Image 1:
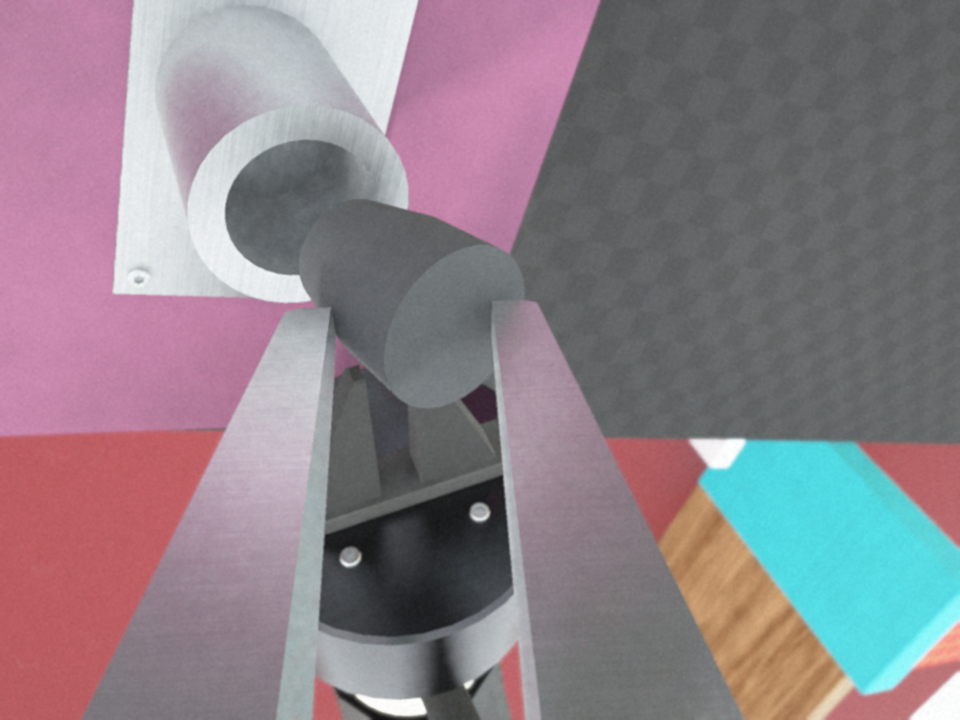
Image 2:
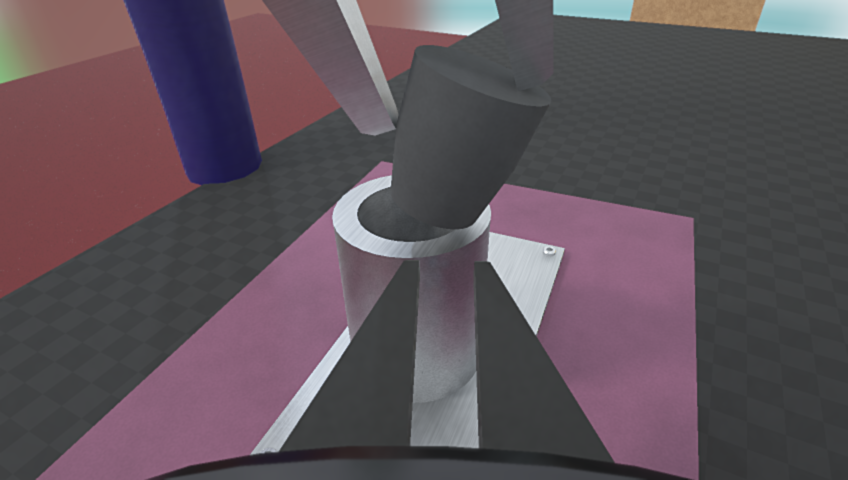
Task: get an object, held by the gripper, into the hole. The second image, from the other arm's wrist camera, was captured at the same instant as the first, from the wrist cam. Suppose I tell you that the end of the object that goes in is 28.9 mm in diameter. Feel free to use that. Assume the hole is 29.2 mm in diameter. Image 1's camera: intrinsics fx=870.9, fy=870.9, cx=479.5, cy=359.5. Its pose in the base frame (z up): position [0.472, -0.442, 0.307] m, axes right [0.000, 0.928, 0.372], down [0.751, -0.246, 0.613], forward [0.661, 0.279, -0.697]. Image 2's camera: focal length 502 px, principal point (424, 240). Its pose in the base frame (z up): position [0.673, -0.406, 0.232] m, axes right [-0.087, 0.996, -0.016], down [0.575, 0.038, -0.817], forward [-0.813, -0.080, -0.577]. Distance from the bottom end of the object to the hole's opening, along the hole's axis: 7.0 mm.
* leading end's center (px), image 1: (350, 254)
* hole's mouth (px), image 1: (303, 211)
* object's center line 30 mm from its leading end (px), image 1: (448, 322)
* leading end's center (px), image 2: (434, 202)
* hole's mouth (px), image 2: (411, 210)
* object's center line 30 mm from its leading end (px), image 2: (479, 85)
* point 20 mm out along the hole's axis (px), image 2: (409, 140)
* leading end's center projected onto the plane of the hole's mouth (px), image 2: (434, 225)
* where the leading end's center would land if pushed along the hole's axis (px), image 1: (340, 235)
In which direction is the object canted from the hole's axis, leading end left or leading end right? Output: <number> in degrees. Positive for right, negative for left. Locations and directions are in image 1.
-19
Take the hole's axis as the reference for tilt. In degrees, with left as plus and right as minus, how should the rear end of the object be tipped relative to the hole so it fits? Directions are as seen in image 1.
+19°
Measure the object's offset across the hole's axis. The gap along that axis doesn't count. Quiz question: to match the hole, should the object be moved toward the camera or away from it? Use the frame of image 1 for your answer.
Toward it
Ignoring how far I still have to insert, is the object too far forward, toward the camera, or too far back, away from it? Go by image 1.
It's too far back.
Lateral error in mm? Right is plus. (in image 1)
4.4 mm
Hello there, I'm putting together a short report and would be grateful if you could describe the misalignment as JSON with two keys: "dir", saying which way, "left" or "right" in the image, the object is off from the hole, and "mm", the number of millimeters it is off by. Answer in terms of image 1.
{"dir": "right", "mm": 4.4}
